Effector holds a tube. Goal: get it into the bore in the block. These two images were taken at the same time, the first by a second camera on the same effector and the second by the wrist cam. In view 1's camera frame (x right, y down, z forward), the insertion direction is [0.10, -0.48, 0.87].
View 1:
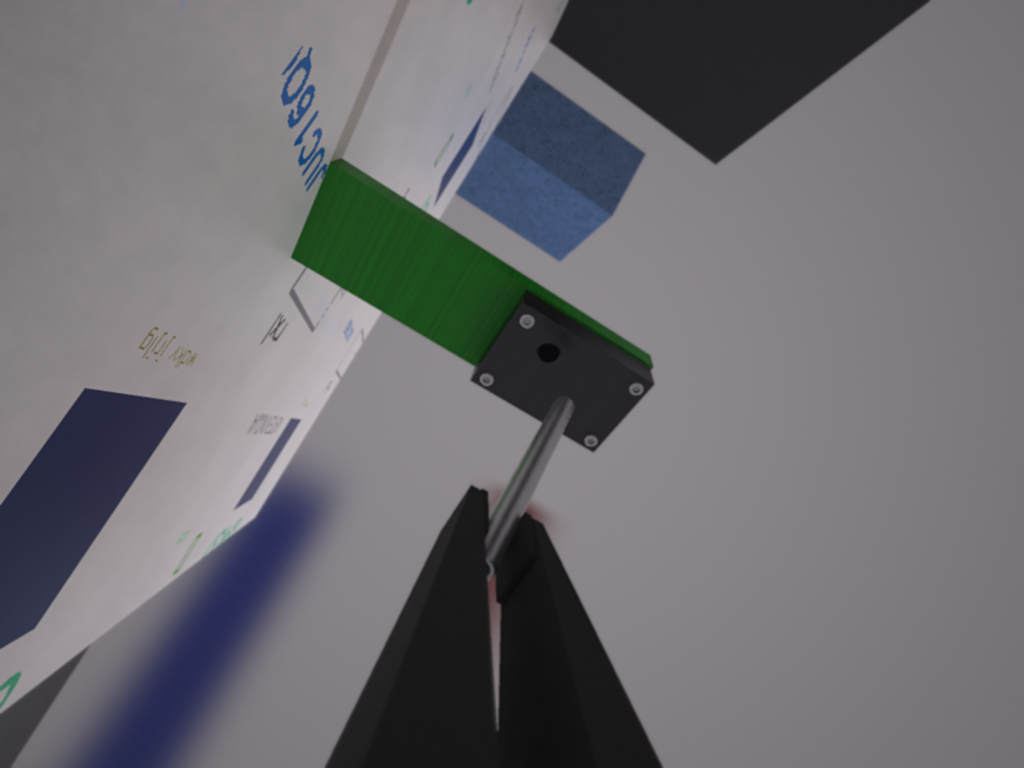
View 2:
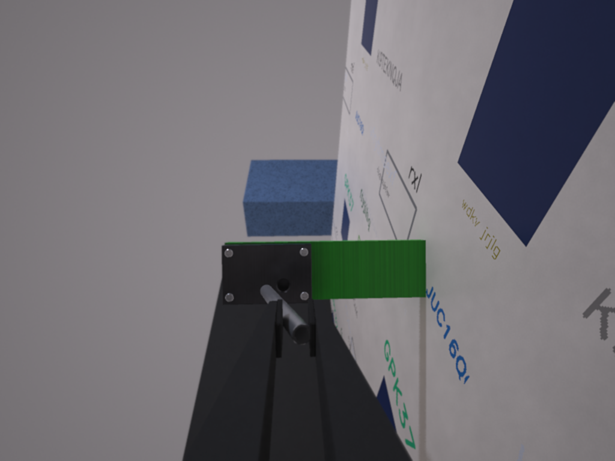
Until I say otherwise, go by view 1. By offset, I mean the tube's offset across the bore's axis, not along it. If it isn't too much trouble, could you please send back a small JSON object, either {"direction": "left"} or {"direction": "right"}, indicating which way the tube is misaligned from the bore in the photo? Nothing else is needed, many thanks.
{"direction": "right"}

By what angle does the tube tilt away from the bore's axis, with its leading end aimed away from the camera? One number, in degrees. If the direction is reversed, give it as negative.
+6

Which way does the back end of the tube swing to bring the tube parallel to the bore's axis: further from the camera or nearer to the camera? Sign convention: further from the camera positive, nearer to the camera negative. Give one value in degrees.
+6

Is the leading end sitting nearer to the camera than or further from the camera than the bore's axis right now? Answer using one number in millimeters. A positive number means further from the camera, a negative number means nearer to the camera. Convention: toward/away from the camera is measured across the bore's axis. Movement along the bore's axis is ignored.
+7.0

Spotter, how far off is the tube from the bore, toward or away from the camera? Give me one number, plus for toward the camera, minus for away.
-7.0 mm
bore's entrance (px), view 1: [548, 354]
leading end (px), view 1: [564, 406]
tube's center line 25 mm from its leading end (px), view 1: [548, 436]
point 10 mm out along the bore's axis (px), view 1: [547, 365]
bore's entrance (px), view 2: [283, 285]
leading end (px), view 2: [266, 290]
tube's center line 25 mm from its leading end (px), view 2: [272, 298]
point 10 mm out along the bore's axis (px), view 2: [282, 288]
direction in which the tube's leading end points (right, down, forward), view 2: [-0.27, 0.00, 0.96]
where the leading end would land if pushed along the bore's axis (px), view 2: [269, 282]
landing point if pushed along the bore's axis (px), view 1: [565, 370]

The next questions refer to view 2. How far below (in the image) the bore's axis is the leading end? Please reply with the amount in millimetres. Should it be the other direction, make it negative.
-2.1

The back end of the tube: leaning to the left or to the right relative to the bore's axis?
right

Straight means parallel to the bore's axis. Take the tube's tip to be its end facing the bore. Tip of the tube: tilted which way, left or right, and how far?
13° to the left
